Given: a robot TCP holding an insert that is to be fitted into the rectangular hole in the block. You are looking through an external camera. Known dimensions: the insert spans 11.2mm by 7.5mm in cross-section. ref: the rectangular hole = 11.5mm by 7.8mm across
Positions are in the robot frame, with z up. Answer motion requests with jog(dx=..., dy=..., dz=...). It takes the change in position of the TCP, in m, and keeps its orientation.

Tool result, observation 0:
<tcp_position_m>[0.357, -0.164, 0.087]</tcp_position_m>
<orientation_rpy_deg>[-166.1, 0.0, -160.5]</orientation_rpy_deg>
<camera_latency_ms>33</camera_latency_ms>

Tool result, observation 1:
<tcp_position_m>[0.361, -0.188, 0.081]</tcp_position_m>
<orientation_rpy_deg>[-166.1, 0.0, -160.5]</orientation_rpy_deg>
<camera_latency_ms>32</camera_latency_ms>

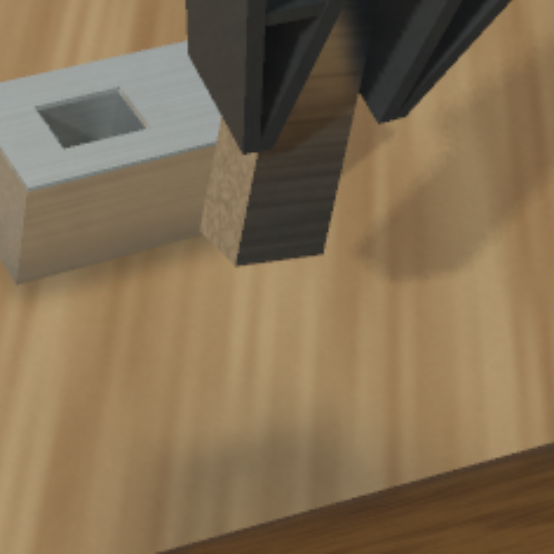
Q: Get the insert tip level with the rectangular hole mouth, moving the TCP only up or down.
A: jog(dx=0.000, dy=0.000, dz=-0.012)
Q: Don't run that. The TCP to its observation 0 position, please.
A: jog(dx=-0.004, dy=0.024, dz=0.006)
